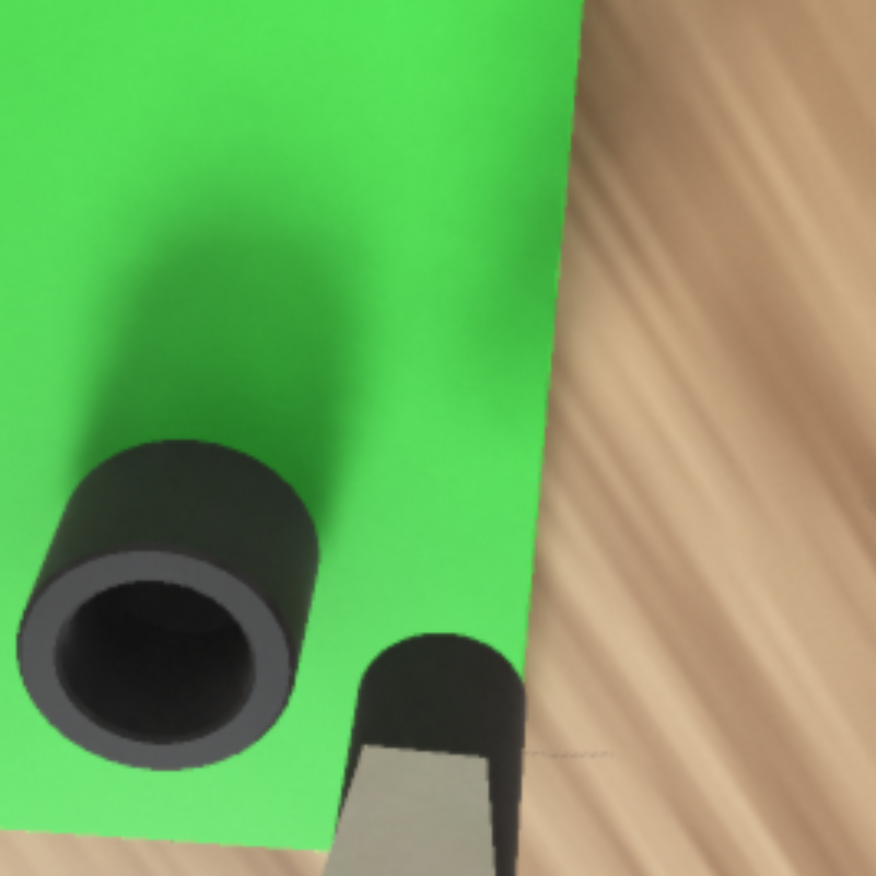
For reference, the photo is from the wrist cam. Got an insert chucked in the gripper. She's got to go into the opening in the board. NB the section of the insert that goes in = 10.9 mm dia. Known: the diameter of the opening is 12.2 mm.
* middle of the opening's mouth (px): [155, 663]
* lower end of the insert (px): [441, 702]
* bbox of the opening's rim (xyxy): [60, 583, 250, 739]
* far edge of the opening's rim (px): [142, 738]
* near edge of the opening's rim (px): [169, 585]
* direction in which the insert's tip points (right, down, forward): [0.00, -0.36, 0.93]
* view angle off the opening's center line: 40 degrees
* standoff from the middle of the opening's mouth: 0 mm
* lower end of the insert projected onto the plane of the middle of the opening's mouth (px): [442, 700]
